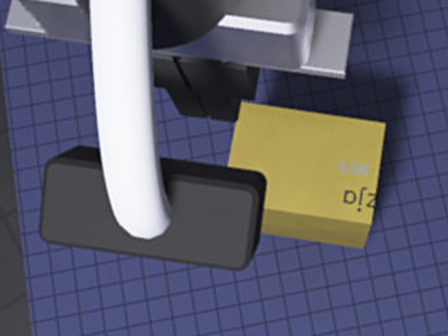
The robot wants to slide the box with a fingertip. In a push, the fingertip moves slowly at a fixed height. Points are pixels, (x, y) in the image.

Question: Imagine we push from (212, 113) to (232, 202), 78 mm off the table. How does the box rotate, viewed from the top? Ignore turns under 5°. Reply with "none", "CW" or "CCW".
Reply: CCW

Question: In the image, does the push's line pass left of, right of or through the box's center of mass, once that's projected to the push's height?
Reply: Left of it

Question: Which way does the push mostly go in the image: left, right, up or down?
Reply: down
